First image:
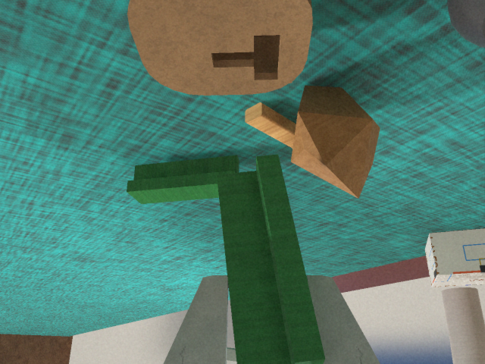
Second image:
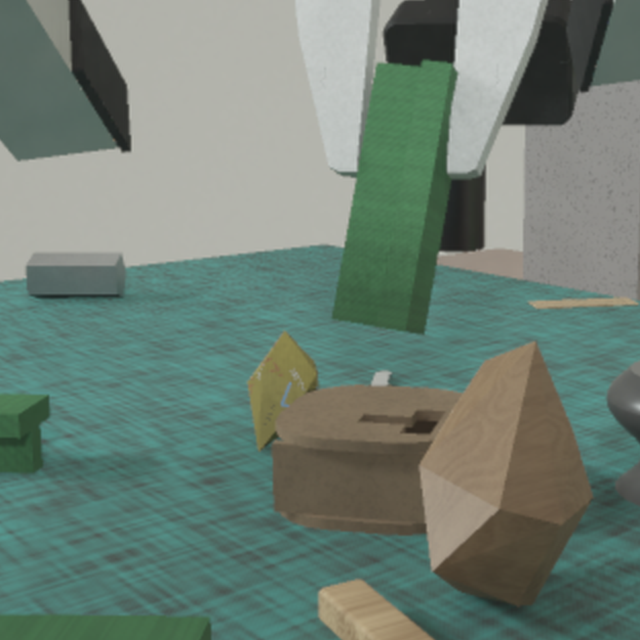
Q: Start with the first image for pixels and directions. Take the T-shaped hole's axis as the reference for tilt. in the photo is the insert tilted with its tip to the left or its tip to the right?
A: left
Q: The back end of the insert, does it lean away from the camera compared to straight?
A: No
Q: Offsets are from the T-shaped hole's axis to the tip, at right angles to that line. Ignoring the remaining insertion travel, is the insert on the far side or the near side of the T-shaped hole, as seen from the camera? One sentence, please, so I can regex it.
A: It is on the far side.
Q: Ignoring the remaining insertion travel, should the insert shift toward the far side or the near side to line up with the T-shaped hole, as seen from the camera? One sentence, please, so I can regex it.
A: It should shift toward the near side.
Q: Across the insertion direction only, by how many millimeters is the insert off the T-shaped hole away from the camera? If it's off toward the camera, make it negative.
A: +23.2 mm
